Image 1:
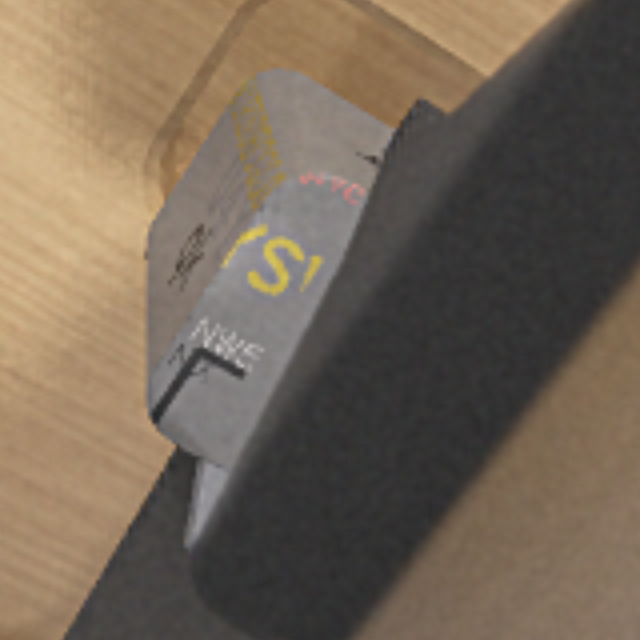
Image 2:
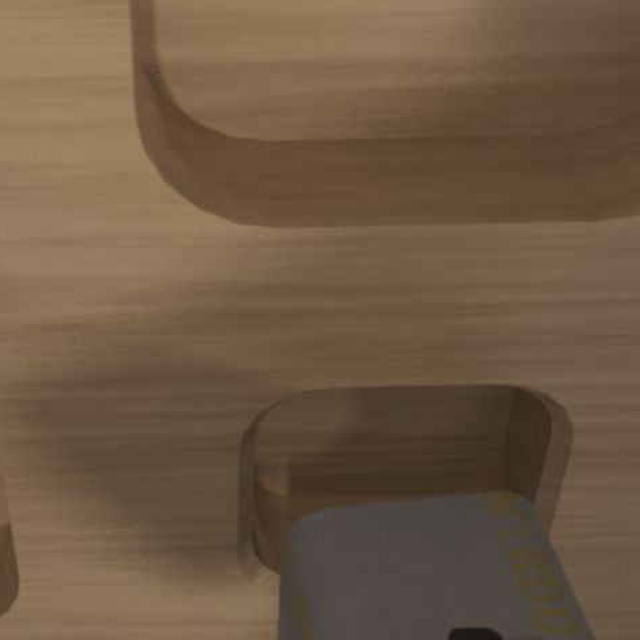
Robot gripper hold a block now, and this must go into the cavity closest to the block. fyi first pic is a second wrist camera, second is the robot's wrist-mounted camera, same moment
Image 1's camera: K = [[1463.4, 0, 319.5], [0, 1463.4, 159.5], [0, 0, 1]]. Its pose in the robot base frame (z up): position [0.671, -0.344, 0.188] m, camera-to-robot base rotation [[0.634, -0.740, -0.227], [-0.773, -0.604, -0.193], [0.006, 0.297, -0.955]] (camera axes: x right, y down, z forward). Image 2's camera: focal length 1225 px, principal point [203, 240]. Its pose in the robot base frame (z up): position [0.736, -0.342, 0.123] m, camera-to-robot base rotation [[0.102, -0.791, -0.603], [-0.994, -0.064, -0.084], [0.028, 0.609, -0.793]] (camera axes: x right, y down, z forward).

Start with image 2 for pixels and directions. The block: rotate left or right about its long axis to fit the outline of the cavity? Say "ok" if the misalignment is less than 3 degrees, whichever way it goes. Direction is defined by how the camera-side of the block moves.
ok
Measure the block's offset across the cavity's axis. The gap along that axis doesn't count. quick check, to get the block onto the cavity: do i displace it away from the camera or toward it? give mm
toward the camera, 5 mm
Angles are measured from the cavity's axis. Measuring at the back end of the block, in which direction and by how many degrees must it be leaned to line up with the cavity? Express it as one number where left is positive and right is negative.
+6°
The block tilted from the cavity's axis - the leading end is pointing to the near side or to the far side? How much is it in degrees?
Far side, 2 degrees
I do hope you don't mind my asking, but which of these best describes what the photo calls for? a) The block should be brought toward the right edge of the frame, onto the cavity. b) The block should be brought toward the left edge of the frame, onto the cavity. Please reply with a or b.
a
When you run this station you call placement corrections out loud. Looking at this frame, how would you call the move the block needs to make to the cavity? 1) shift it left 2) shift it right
2
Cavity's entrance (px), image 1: [328, 162]
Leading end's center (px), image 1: [301, 219]
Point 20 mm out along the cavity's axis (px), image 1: [331, 224]
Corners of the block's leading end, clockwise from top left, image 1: [263, 49], [475, 178], [337, 377], [126, 261]
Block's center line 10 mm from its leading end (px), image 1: [312, 253]
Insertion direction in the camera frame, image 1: [-0.01, -0.30, 0.95]
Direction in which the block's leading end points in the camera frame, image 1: [-0.11, -0.30, 0.95]
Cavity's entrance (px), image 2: [398, 501]
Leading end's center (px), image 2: [402, 586]
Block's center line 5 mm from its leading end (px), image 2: [415, 625]
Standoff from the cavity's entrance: 7 mm
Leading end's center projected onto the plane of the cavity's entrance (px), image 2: [392, 531]
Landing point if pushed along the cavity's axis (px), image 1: [302, 197]
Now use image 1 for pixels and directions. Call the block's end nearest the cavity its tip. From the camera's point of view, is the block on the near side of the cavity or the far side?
The far side.
